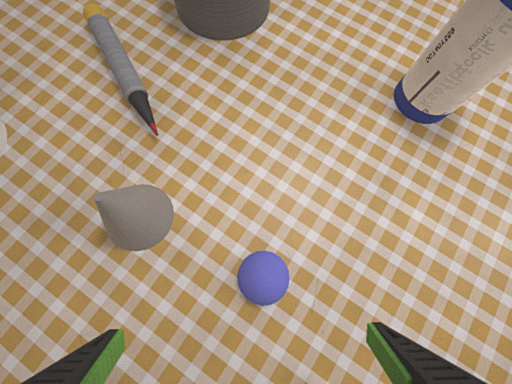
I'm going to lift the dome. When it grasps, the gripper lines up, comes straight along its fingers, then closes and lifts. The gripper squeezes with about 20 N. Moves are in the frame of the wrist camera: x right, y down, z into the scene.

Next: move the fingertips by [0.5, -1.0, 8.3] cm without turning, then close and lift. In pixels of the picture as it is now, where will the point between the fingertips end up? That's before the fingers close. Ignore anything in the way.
[257, 258]

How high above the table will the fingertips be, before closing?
1.3 cm

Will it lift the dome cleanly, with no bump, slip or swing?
No
